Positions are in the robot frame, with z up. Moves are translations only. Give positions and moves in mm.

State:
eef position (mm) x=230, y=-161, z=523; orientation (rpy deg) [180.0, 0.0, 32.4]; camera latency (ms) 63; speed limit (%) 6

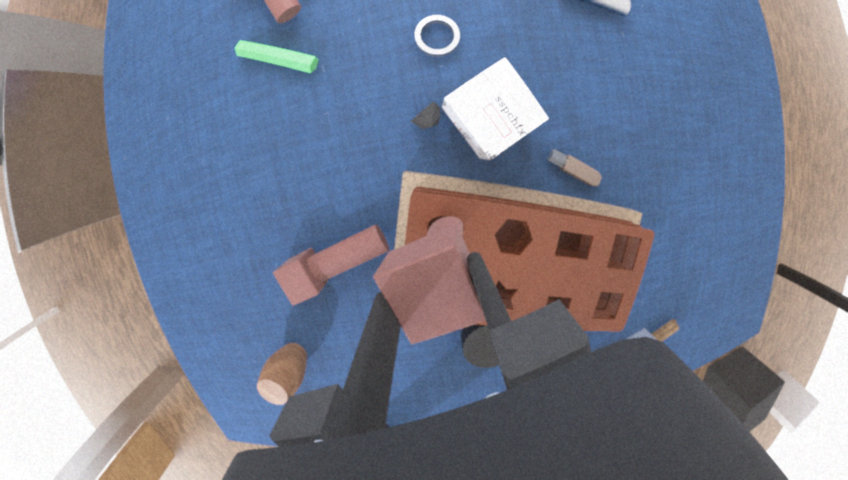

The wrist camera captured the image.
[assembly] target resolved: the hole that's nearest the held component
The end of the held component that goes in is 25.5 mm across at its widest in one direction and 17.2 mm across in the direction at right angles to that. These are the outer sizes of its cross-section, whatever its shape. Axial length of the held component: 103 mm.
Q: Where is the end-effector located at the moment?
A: x=230, y=-161, z=523
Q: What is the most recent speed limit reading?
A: 6%
